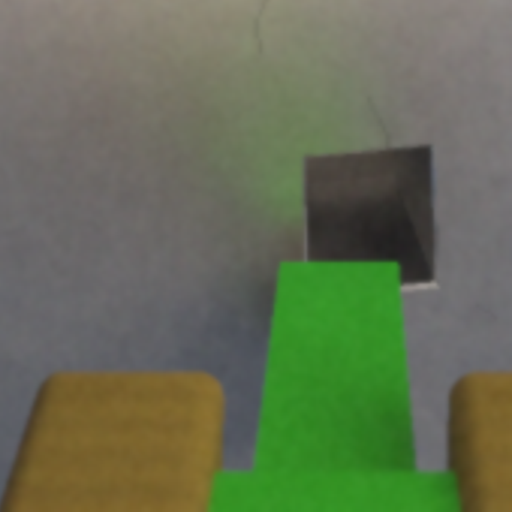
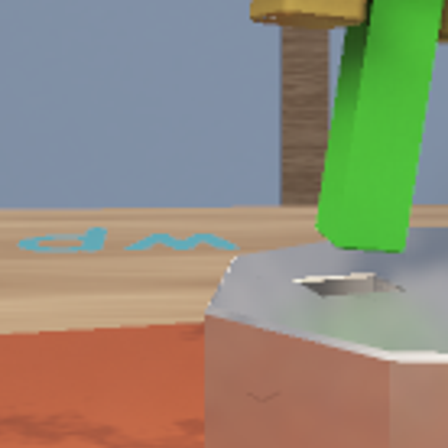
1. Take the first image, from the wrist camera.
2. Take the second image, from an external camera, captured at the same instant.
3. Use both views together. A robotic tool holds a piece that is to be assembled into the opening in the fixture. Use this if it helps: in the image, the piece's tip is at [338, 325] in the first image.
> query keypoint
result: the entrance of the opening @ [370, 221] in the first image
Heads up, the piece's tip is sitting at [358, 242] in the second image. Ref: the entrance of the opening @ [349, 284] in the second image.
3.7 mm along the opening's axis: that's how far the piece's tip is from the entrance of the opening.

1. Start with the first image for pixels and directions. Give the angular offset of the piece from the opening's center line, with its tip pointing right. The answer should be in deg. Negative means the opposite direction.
+6

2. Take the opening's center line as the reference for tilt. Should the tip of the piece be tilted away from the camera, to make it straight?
No

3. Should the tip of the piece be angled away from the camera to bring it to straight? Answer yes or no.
no

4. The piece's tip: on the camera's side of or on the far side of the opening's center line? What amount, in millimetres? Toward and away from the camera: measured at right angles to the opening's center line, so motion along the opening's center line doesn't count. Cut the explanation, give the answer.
far side, 4.0 mm
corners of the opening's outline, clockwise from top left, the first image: [306, 159], [431, 147], [435, 283], [308, 297]
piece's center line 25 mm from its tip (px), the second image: [392, 27]
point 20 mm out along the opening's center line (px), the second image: [349, 105]
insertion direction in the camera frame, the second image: [0.00, 1.00, 0.04]
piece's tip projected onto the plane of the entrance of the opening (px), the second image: [358, 274]
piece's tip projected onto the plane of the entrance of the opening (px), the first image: [331, 298]

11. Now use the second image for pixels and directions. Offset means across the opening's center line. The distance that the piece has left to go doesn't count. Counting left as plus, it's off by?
-1.1 mm

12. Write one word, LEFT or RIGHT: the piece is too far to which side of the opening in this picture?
RIGHT

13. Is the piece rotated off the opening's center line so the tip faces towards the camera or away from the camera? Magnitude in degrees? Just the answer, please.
away, 2°
